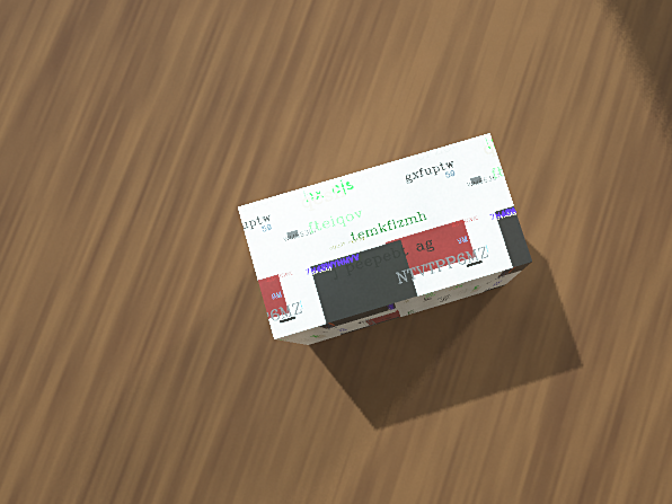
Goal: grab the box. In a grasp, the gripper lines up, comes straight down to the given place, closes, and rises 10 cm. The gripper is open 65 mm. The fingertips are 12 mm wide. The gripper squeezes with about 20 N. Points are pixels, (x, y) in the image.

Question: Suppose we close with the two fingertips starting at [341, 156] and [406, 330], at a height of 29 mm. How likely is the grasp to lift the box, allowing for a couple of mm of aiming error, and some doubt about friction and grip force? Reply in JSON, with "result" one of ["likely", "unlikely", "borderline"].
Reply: {"result": "likely"}
